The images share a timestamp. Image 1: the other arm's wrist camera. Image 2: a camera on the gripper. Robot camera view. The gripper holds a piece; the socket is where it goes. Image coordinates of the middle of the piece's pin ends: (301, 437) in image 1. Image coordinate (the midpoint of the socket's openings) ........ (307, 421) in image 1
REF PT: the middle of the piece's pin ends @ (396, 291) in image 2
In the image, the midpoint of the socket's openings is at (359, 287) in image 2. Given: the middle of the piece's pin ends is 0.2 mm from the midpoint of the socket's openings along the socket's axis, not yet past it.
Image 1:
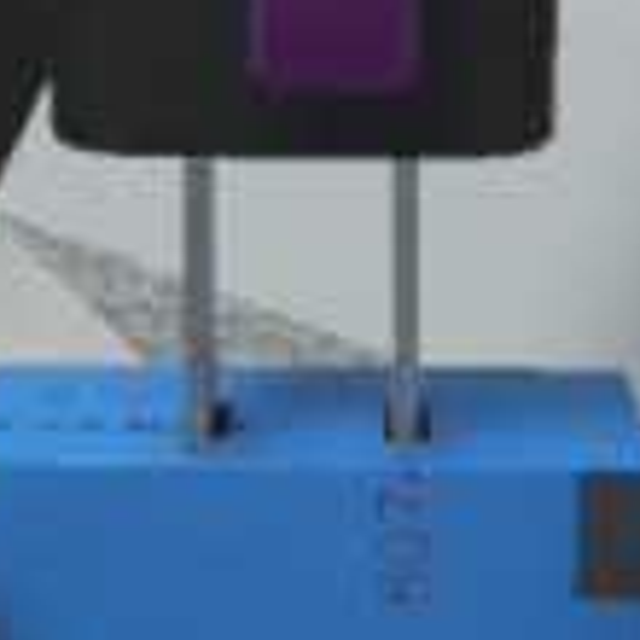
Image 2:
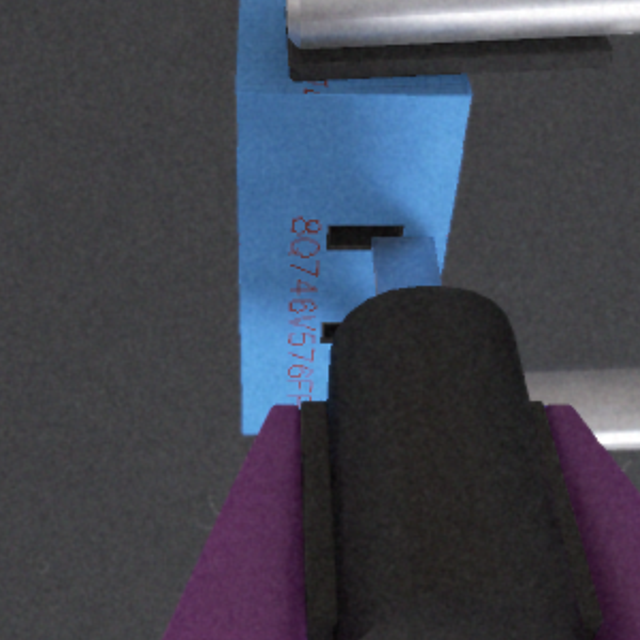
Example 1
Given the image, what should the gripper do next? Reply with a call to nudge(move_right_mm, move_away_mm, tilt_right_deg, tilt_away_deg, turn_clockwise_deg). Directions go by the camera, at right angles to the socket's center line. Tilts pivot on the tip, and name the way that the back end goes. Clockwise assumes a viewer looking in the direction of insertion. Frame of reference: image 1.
nudge(0.4, 4.0, 0, -1, 0)

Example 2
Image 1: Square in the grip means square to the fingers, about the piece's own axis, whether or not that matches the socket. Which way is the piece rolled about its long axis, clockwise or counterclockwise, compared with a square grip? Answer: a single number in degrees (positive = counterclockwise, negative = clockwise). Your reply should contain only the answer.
0
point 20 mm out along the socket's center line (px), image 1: (307, 113)
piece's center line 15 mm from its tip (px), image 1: (302, 200)
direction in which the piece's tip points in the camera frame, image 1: [0.00, 0.99, 0.12]
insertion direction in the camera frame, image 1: [0.00, 0.99, 0.14]
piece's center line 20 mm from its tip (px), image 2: (411, 421)
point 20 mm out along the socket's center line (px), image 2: (372, 418)
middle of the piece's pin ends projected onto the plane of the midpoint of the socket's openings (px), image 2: (395, 289)
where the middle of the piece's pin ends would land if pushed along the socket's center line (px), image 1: (301, 440)

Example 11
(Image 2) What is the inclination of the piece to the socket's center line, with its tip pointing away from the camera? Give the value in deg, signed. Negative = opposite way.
0
